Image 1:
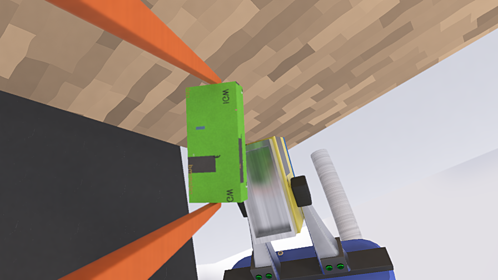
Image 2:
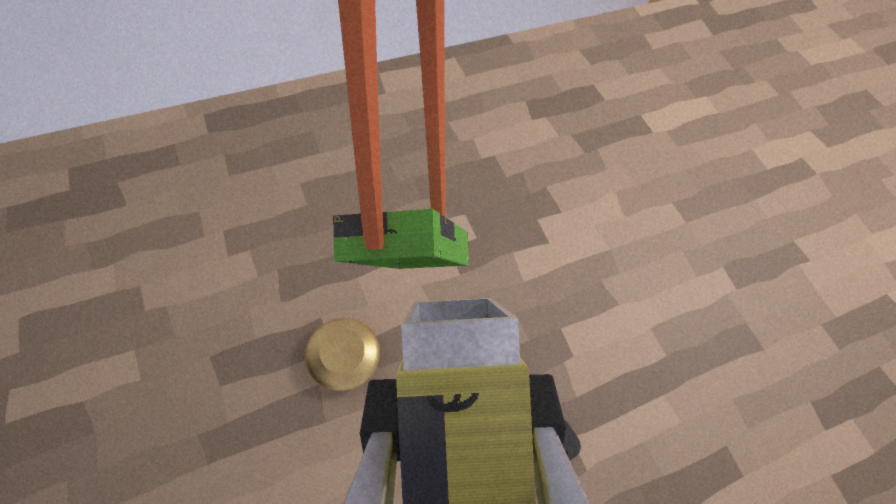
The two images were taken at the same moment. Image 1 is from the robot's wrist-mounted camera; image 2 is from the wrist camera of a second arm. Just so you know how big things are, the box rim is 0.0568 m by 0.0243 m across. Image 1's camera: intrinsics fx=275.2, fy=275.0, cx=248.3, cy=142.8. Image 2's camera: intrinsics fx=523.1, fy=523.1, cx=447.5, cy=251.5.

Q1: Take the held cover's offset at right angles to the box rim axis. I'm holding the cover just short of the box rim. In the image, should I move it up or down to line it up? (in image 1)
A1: down
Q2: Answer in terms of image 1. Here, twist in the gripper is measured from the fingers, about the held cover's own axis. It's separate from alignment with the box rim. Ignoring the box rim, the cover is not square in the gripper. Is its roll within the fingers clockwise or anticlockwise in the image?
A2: Anticlockwise
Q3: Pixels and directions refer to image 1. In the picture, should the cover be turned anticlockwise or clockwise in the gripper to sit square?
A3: clockwise
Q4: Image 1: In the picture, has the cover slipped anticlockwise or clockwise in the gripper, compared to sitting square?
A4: anticlockwise
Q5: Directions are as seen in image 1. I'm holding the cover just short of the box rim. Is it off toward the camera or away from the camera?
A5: It's off away from the camera.
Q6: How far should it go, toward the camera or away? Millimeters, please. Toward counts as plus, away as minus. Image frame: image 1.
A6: +11.0 mm
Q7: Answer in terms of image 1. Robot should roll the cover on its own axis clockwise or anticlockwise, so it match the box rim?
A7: anticlockwise
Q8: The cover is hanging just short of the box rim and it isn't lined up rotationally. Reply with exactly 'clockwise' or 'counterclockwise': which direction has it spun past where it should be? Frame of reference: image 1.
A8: clockwise
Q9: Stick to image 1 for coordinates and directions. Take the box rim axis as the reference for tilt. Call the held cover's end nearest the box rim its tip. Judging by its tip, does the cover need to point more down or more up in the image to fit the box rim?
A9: up
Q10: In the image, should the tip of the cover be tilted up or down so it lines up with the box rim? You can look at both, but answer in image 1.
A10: up
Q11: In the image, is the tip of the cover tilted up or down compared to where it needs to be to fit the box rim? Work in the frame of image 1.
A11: down
